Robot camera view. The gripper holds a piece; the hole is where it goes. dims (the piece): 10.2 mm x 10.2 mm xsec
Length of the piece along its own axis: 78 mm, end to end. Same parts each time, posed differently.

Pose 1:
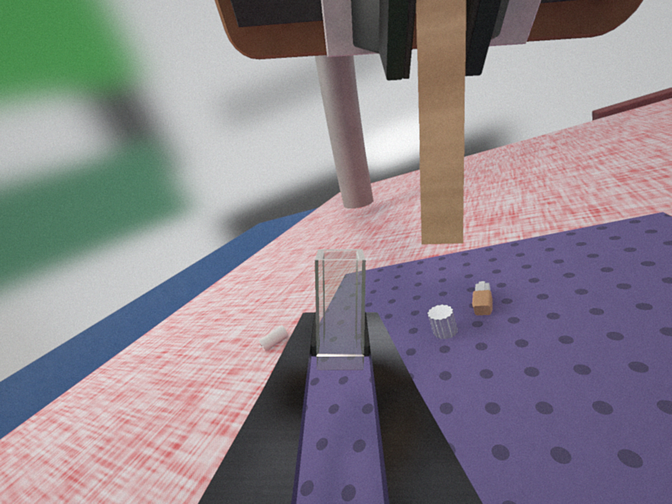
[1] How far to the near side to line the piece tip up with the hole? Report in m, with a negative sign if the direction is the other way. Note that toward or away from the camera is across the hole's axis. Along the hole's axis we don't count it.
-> -0.0123

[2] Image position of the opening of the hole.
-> (340, 254)

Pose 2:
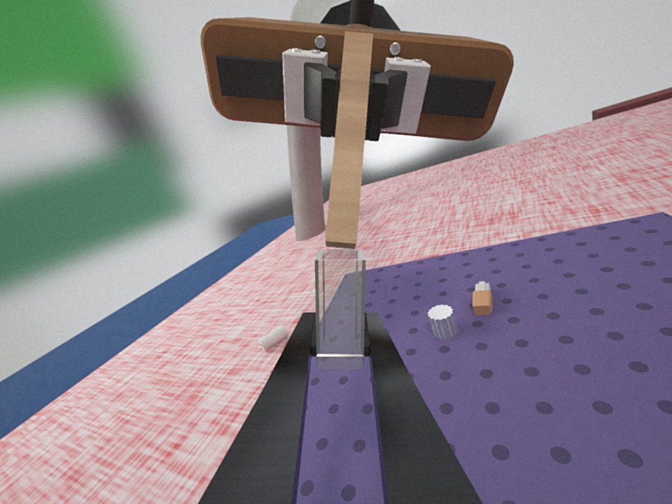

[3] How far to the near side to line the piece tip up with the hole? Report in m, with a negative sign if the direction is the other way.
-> 0.0028

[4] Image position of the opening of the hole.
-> (340, 254)

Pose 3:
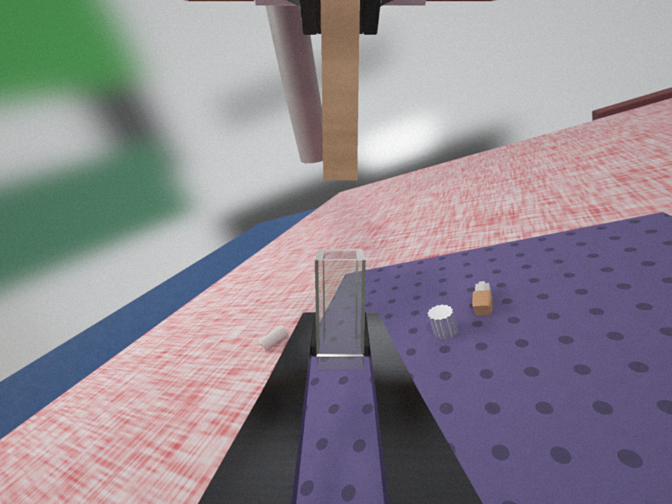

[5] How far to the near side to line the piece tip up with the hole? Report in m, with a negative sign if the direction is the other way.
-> 0.0000

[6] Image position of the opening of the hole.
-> (340, 254)

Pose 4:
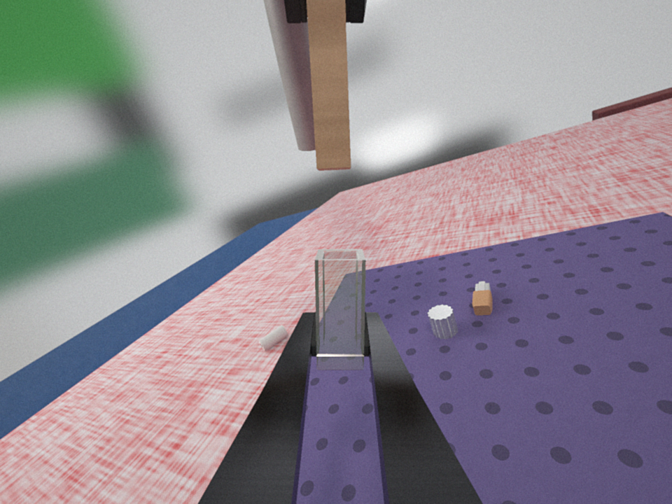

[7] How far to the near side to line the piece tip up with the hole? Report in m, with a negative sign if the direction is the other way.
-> -0.0001

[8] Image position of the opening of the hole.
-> (340, 254)

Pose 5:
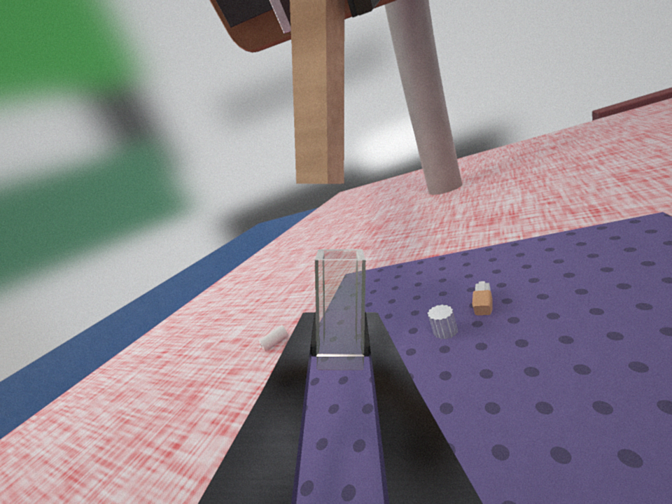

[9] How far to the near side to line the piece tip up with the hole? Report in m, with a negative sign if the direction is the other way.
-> -0.0071

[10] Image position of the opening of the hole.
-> (340, 254)
